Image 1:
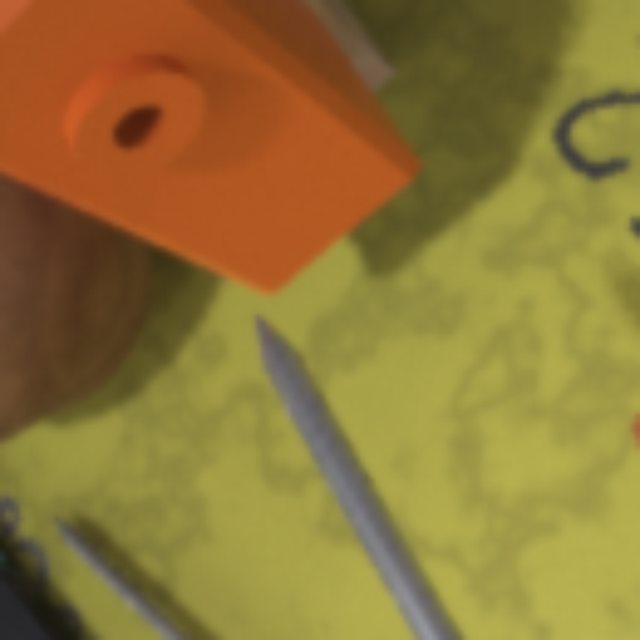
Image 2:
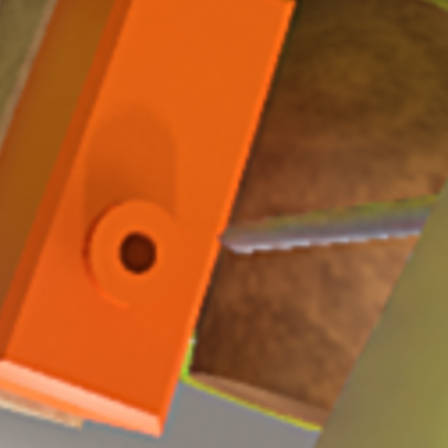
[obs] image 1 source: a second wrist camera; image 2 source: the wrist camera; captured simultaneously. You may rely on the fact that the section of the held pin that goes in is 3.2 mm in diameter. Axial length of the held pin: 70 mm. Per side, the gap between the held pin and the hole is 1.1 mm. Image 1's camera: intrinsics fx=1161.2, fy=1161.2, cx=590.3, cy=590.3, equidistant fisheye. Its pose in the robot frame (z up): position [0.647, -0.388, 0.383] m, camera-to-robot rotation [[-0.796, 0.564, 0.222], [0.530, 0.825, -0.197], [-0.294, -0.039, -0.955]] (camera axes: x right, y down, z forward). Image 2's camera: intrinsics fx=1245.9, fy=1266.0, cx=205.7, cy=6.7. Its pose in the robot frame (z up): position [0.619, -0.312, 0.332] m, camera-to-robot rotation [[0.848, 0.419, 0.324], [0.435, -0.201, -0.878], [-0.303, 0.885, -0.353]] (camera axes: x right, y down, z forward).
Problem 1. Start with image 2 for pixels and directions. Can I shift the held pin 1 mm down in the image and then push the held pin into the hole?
Yes. It's already straight, so go ahead.
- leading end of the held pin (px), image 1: (257, 316)
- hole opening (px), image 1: (140, 127)
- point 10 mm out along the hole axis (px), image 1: (178, 199)
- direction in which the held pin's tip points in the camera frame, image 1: [-0.52, -0.84, 0.17]
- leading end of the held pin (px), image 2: (218, 238)
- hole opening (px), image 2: (138, 252)
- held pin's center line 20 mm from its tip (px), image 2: (312, 227)
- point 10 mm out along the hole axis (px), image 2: (169, 250)
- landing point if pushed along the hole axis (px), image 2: (133, 246)
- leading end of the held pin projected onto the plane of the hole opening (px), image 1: (150, 122)
